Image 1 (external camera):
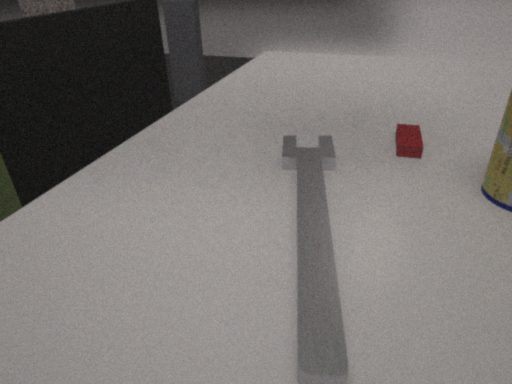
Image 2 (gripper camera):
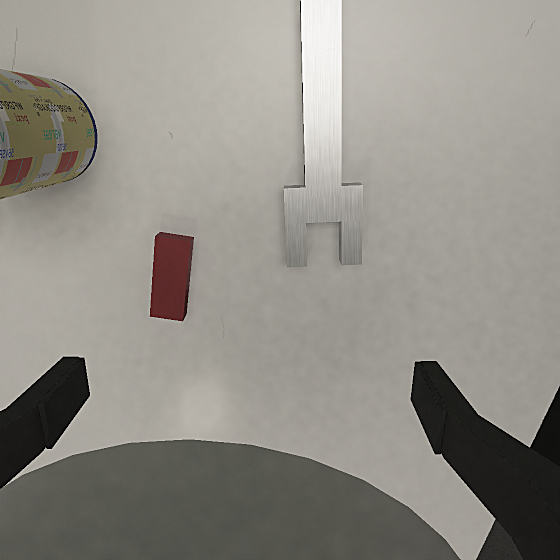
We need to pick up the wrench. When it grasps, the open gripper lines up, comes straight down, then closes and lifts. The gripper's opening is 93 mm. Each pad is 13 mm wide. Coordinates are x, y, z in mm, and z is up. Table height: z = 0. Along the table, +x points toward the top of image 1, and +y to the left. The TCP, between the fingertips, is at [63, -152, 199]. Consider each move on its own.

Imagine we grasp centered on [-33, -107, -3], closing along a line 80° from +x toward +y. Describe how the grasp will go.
A finger hits the table on the way in.

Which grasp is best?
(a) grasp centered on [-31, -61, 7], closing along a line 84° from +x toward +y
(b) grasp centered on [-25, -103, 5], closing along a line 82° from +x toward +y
(b)

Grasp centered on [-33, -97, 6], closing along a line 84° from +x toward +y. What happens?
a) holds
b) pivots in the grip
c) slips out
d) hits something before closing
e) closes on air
a

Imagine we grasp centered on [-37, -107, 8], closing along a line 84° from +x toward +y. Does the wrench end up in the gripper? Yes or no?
Yes
